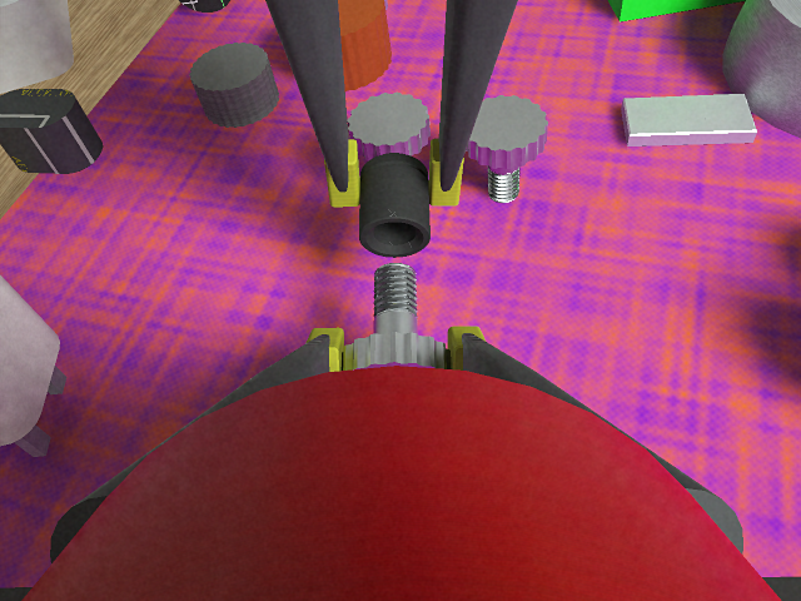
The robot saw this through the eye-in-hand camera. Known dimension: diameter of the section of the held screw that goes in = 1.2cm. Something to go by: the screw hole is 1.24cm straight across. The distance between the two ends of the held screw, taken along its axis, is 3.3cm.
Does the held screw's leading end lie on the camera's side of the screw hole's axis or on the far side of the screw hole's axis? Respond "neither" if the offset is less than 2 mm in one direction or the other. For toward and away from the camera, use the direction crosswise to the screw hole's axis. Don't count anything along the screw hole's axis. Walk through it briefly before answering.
Leading end at [395, 273], screw hole at [394, 238]
Gap along the axis ≈ 11.5 mm
Pushed straight in, it lands at [394, 238]
Its miss has a component of 0.3 px towards the camera
Scale that way ≈ 1.98 px/mm
Offset = 0.3 / 1.98 = 0.2 mm
Final answer: neither
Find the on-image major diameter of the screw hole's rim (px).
43
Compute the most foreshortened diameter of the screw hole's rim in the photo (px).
24
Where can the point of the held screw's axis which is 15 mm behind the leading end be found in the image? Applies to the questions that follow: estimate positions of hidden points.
[395, 321]
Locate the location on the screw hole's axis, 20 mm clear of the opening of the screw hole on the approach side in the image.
[395, 300]
